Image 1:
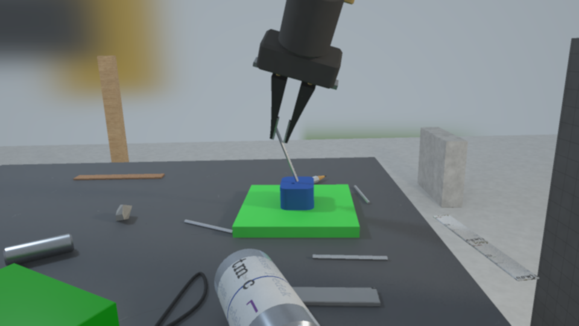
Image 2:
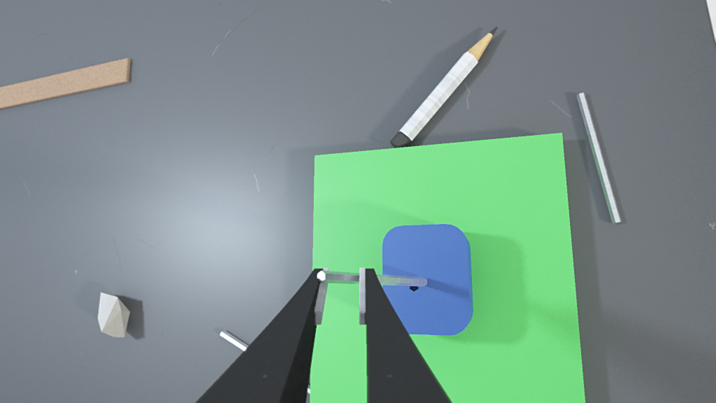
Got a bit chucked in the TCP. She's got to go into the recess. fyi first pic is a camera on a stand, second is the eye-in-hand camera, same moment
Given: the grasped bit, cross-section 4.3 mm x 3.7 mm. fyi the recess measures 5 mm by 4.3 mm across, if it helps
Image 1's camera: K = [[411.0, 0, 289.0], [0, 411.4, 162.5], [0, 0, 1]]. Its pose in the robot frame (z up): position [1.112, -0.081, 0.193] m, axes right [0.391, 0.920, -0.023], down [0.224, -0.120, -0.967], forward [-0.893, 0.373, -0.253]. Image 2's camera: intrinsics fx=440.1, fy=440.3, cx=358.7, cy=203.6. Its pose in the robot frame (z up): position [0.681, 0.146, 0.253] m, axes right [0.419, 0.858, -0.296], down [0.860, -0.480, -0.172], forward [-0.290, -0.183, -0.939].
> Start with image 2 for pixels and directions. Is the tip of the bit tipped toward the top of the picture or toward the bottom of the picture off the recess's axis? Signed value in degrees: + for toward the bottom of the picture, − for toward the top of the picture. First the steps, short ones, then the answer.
Tip at (423, 281)
50 mm back along its center line: (359, 278)
If it were straight, that would be at (402, 281)
The difference has a component of 2.7 px toward the top of the picture
At about 2.7 px/mm, that's 2.7 / 2.7 = 1.0 mm
Its tail end leans asin(1.0 / 50) = 1° that way, so its tip points toward the bottom of the picture
So: 1
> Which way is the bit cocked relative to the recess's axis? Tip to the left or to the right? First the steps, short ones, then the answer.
Tip at (423, 281)
50 mm back along its center line: (359, 278)
If it were straight, that would be at (402, 281)
The difference has a component of 44.7 px to the left
At about 2.58 px/mm, that's 44.7 / 2.58 = 17.3 mm
Its tail end leans asin(17.3 / 50) = 20° that way, so its tip points to the right
So: Right
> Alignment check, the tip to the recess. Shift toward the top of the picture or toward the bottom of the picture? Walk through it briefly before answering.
Tip at (423, 281), recess at (413, 286)
Gap along the axis ≈ 1.9 mm
Pushed straight in, it lands at (424, 281)
Its miss has a component of 4.2 px toward the top of the picture
Scale that way ≈ 2.12 px/mm
Offset = 4.2 / 2.12 = 2.0 mm
So: Down
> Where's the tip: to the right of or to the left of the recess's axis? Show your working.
Tip at (423, 281), recess at (413, 286)
Gap along the axis ≈ 1.9 mm
Pushed straight in, it lands at (424, 281)
Its miss has a component of 10.8 px to the right
Scale that way ≈ 2.08 px/mm
Offset = 10.8 / 2.08 = 5.2 mm
So: Right
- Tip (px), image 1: (297, 181)
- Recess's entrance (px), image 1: (293, 183)
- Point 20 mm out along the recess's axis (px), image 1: (292, 167)
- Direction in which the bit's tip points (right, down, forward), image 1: [0.37, 0.91, 0.20]
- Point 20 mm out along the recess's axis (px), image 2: (405, 286)
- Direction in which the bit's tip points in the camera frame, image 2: [0.61, 0.16, 0.78]
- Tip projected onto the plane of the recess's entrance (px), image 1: (297, 182)
